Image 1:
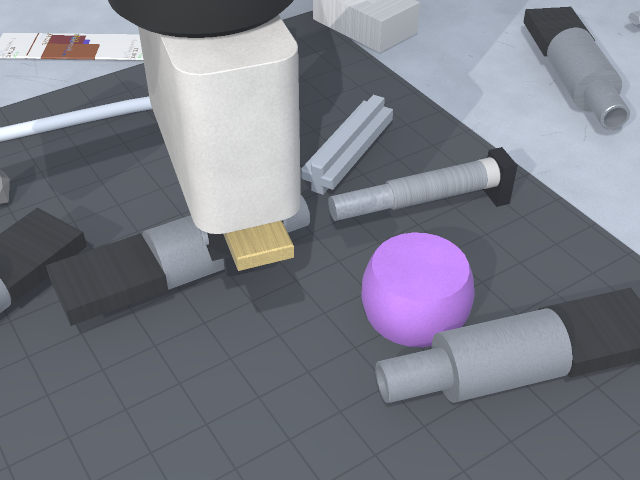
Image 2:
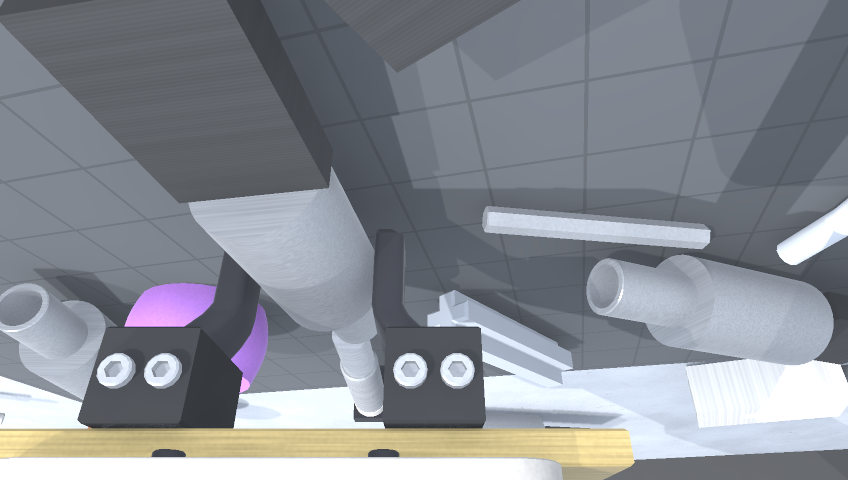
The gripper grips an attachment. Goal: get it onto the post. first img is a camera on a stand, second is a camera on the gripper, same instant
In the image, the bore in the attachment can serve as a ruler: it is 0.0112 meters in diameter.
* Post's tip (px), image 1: (332, 208)
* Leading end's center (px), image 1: (302, 208)
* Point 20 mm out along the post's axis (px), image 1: (286, 219)
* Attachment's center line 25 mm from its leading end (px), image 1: (247, 228)
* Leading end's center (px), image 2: (358, 318)
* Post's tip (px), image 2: (349, 333)
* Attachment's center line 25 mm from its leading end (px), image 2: (329, 278)
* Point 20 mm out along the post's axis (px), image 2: (340, 305)
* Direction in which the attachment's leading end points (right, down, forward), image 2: [0.17, 0.50, 0.85]
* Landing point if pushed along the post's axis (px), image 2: (362, 334)
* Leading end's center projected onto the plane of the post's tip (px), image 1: (329, 202)
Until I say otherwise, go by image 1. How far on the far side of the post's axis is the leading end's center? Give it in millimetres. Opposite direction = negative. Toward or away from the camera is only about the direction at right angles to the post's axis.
2.6
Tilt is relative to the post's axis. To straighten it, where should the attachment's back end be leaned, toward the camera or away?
It should be leaned away from the camera.
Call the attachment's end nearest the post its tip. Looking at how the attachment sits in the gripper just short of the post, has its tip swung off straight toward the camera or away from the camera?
Its tip has swung 7° away from the camera.
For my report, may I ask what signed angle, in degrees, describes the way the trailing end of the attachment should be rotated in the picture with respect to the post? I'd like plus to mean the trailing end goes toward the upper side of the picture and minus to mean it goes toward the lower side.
+6°
